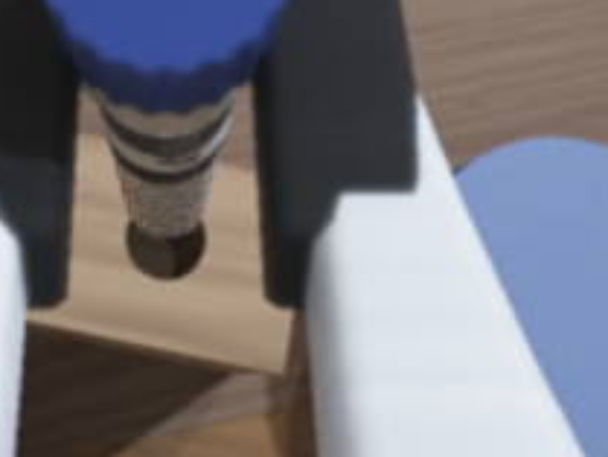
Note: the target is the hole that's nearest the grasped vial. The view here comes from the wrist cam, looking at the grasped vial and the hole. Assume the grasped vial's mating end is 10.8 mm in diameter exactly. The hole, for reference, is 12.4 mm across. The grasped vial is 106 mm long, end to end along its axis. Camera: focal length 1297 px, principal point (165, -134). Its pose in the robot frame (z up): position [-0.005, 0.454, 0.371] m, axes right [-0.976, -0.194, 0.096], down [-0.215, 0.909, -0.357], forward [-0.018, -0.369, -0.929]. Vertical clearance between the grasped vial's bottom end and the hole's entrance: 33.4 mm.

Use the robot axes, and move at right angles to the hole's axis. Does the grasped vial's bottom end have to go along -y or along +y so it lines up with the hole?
+y
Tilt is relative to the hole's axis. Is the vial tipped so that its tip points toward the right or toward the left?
Its tip points toward the right.
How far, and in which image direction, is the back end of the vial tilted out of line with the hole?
5° to the left
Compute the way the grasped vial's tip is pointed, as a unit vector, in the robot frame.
[-0.09, -0.02, -1.00]
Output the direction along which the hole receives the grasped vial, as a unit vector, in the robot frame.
[0.00, 0.00, -1.00]
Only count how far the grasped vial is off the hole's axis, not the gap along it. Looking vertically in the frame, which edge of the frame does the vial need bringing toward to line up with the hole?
The bottom edge
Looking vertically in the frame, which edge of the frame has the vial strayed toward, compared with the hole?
The top edge
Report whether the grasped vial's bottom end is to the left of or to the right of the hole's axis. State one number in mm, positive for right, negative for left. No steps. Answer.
-3.2
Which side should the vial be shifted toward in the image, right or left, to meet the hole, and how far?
Right, 3.2 mm
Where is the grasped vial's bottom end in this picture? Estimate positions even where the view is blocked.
(165, 195)
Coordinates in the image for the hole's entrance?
(165, 238)
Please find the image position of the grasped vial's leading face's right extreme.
(203, 195)
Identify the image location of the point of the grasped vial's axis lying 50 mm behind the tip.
(165, 129)
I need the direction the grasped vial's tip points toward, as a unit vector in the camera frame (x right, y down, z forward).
[0.00, 0.36, 0.93]
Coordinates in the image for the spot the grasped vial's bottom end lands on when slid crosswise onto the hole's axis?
(190, 214)
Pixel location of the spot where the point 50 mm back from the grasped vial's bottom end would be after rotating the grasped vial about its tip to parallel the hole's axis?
(217, 129)
